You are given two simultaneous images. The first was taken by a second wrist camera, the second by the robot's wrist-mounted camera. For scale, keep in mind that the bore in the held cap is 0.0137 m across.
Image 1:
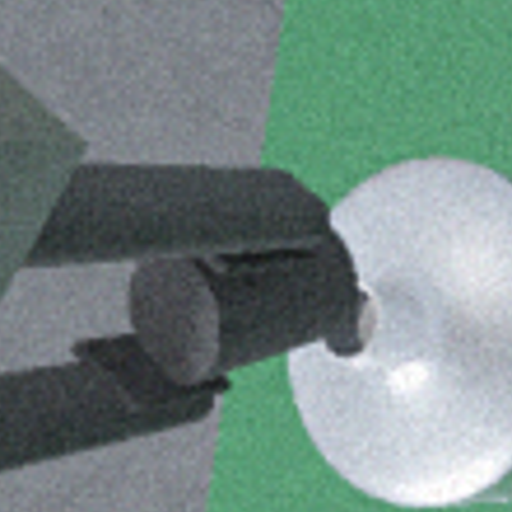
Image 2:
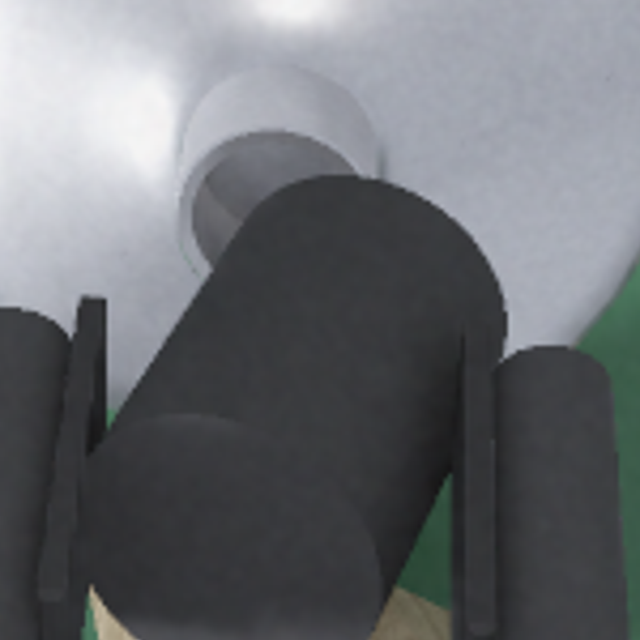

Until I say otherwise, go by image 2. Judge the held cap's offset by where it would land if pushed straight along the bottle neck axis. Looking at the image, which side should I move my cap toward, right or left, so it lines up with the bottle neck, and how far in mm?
Left, 6.0 mm
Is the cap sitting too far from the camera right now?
No
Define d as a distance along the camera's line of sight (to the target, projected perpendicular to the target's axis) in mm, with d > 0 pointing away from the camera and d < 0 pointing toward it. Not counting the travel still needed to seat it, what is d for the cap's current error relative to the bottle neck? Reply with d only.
-0.9
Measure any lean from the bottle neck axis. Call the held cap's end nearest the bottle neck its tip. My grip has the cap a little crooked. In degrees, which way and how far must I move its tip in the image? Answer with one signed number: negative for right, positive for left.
16°
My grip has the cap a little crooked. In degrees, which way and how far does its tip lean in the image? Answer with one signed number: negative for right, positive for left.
-16°
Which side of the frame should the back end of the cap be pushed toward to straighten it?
Right
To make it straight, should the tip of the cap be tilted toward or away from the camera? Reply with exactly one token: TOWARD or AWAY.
AWAY
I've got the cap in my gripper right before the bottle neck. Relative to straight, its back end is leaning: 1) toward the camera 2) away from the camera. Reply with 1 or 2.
2
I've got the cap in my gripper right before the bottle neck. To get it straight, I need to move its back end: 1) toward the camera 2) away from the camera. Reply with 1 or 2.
1
